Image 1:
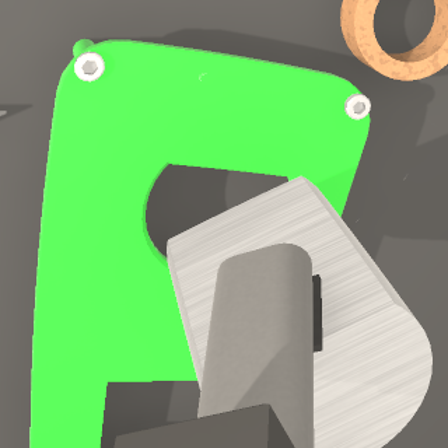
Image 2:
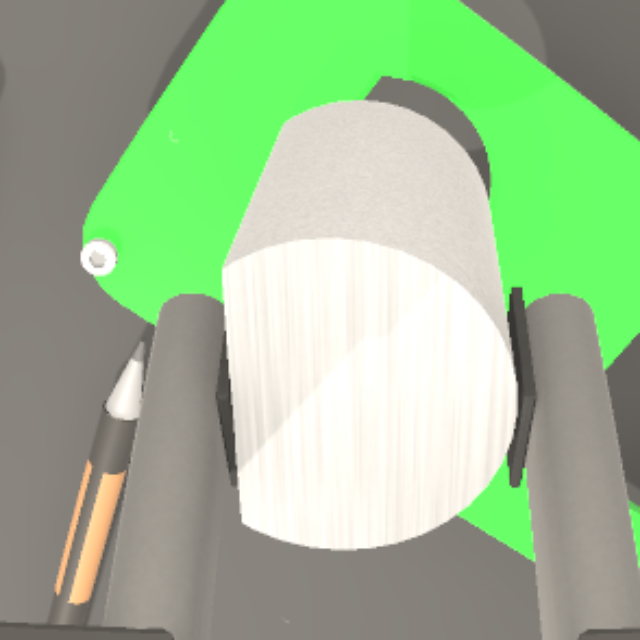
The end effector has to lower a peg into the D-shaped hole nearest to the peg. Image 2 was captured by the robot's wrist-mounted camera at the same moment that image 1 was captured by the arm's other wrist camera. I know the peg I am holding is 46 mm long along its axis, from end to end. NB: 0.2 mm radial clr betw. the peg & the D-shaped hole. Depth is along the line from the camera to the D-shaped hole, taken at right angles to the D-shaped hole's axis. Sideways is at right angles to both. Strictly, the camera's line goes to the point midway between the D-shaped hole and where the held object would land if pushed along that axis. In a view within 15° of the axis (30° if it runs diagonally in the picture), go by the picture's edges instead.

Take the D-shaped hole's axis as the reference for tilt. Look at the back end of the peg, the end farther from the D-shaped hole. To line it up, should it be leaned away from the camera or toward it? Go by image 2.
Toward it
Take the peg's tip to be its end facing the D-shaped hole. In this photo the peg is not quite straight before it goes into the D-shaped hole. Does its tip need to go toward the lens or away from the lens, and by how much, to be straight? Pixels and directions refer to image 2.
Away from the lens, 3°
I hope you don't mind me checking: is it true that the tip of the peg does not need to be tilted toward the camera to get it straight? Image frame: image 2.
Yes
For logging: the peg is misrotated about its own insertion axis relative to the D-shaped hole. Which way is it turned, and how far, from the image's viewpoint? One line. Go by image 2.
counterclockwise 36 degrees
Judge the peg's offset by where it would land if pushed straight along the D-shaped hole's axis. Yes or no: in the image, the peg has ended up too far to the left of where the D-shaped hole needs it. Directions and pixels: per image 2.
Yes
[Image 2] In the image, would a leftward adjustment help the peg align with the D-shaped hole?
No
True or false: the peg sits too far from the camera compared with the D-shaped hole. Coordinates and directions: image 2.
False
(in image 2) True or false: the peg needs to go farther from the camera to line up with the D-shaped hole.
True
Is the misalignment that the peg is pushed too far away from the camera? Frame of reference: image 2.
No
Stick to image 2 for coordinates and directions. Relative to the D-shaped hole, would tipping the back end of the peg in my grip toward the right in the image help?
Yes
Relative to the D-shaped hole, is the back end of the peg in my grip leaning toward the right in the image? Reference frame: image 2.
No
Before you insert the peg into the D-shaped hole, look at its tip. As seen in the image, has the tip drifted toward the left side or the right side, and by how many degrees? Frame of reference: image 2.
The right side, 2 degrees
